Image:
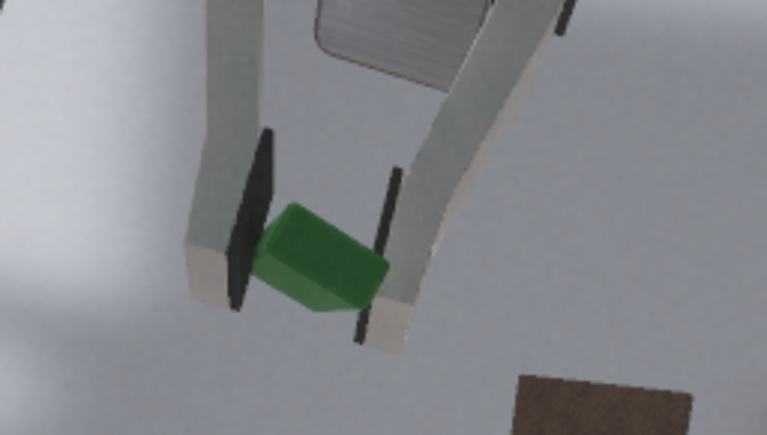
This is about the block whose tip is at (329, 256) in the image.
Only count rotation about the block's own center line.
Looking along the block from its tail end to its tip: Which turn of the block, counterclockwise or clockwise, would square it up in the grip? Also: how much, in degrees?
Clockwise, 15.6 deg

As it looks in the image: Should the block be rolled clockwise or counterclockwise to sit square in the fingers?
Counterclockwise

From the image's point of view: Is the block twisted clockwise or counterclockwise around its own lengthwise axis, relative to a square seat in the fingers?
Clockwise

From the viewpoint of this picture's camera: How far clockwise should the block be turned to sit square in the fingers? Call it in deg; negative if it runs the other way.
-15.6
